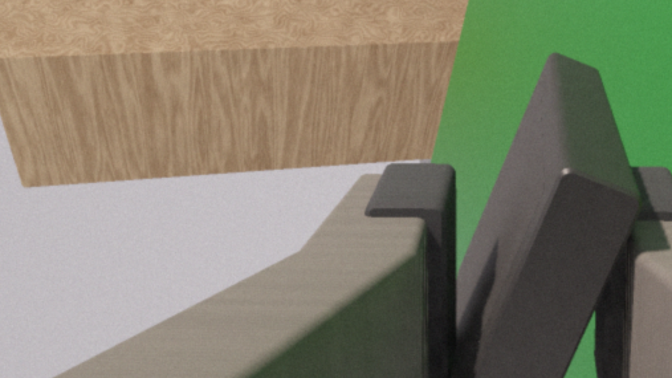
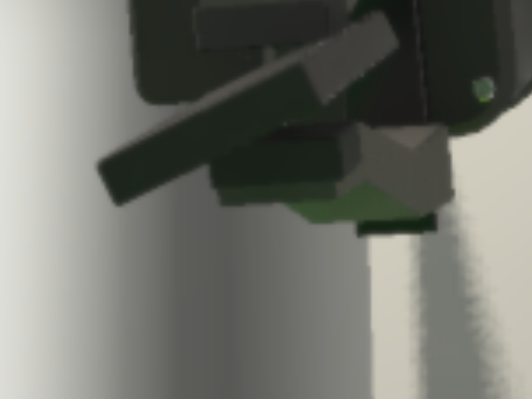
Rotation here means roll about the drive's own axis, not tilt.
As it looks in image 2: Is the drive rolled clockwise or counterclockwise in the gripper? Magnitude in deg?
21.5 degrees counterclockwise

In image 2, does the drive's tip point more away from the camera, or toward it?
toward
